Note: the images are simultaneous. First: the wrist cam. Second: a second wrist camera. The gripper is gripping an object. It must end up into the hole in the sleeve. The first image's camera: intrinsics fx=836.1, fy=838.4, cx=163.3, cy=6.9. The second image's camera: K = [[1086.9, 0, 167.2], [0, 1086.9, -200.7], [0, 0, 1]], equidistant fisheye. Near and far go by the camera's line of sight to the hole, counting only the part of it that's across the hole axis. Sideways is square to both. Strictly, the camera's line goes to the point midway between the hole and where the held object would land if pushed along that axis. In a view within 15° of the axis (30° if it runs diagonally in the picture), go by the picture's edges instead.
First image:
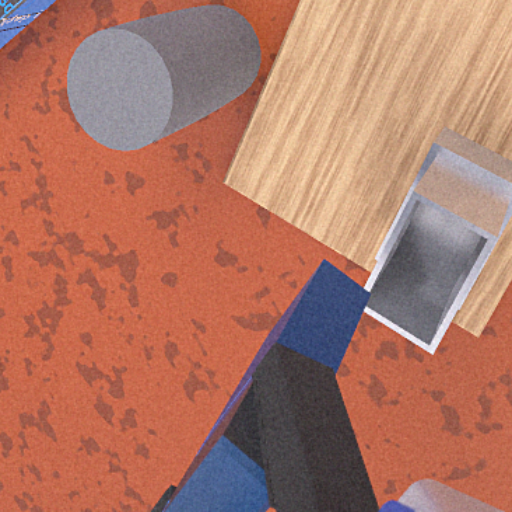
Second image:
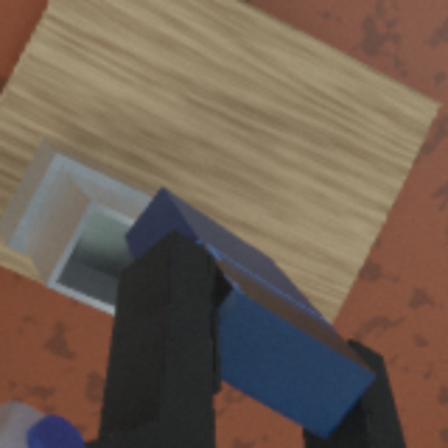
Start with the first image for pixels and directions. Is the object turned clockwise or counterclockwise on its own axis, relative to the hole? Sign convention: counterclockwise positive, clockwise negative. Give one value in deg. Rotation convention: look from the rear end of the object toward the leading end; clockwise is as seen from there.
-9

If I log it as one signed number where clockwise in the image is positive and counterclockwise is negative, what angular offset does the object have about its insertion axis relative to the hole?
9°

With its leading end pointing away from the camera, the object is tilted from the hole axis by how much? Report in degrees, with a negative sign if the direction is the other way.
-5

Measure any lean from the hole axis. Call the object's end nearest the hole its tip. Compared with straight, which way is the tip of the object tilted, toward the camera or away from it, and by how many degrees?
Toward the camera, 5°

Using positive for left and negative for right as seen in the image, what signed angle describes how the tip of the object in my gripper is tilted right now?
4°

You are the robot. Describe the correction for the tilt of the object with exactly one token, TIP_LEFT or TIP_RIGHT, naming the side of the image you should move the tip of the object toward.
TIP_RIGHT

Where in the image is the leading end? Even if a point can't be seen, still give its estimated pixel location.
[318, 312]

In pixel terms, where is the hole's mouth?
[423, 273]

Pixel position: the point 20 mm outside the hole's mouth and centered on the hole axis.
[401, 317]

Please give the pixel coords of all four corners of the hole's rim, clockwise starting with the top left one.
[416, 199], [488, 239], [429, 345], [363, 304]

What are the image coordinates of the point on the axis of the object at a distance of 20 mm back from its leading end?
[282, 382]

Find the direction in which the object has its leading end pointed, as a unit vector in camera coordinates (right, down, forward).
[0.44, -0.22, 0.87]

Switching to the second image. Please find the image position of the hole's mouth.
[140, 274]

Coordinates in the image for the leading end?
[197, 246]

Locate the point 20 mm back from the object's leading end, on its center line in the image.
[227, 290]

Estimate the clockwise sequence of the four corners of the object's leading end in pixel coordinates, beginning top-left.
[162, 192], [261, 258], [231, 297], [131, 232]

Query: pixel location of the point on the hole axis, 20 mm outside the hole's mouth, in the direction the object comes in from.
[173, 312]

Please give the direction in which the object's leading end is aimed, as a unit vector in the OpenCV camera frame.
[-0.17, 0.10, 0.98]

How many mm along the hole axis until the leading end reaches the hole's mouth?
26 mm

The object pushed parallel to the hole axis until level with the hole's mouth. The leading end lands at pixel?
[150, 204]

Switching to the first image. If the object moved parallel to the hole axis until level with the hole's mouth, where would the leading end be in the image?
[358, 257]
